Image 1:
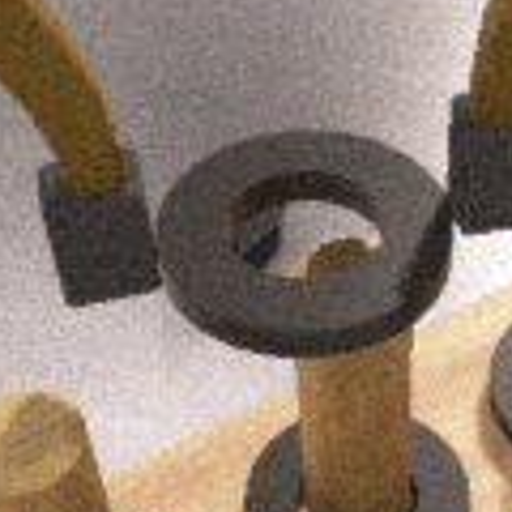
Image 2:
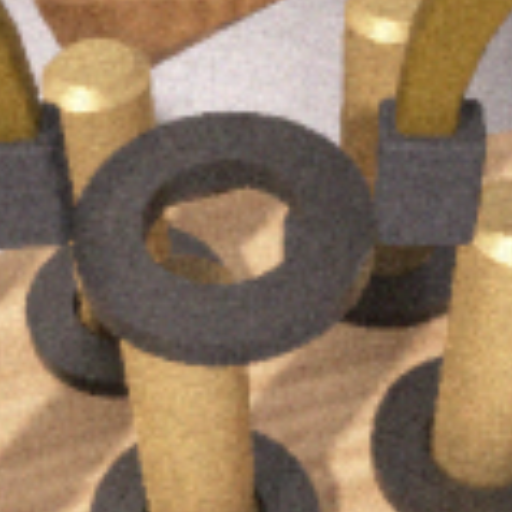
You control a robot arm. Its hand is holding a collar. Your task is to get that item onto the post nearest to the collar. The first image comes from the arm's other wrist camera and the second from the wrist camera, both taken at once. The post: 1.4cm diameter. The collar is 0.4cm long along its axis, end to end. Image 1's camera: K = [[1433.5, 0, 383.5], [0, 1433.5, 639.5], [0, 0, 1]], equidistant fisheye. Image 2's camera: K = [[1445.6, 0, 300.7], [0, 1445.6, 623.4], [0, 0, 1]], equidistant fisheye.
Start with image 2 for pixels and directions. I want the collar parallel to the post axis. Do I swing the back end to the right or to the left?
Right
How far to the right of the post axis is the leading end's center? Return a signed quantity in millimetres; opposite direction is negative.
5
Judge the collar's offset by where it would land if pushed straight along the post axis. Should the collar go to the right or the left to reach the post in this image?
The left
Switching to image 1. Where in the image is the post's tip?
(351, 270)
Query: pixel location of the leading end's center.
(305, 252)
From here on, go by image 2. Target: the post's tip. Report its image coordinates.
(179, 291)
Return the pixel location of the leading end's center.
(225, 246)
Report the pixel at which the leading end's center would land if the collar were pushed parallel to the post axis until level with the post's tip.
(227, 281)
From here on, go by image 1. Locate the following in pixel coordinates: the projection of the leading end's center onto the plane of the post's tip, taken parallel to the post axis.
(307, 287)
